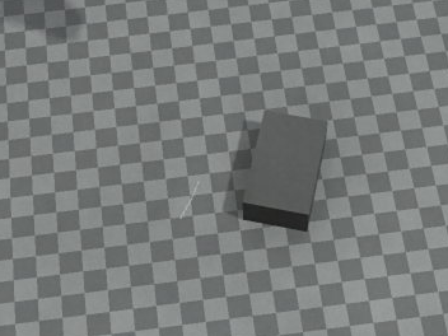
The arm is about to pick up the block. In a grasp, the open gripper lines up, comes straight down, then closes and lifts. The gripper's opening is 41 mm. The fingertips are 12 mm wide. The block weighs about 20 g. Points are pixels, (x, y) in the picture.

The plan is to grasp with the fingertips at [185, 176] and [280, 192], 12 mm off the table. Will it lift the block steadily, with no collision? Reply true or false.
false
